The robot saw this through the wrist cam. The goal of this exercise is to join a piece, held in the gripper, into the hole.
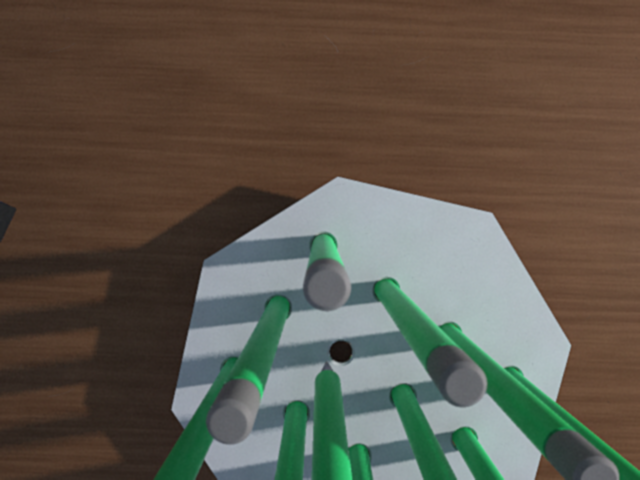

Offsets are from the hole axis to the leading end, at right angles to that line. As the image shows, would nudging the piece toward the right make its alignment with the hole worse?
No
